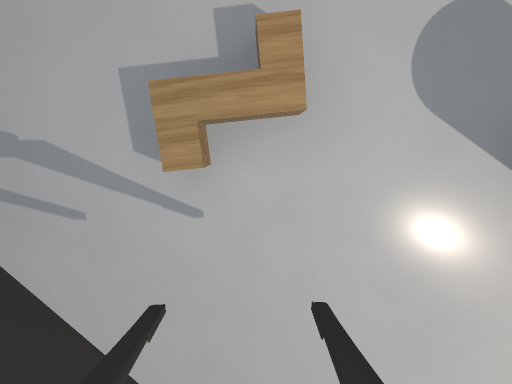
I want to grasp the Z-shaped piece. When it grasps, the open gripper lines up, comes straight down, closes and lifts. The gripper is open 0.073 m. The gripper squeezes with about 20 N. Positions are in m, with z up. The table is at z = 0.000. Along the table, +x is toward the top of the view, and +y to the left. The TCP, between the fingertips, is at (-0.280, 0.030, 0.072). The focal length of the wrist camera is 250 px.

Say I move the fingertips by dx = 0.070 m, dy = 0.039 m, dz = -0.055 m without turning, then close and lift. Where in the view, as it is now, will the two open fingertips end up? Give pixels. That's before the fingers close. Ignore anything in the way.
(129, 160) and (238, 158)

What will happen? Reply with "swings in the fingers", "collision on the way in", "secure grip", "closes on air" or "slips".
secure grip

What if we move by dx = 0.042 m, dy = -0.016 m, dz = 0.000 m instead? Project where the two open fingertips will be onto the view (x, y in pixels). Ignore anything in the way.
(193, 228) and (347, 225)

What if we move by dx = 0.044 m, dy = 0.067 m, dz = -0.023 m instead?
(56, 211) and (186, 209)

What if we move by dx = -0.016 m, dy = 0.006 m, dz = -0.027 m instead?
(173, 303) and (290, 301)

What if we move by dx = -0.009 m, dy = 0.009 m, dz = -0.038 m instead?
(173, 284) and (284, 282)

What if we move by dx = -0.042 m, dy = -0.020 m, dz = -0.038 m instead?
(218, 327) and (325, 326)

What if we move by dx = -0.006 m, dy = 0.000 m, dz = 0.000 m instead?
(166, 319) and (310, 317)
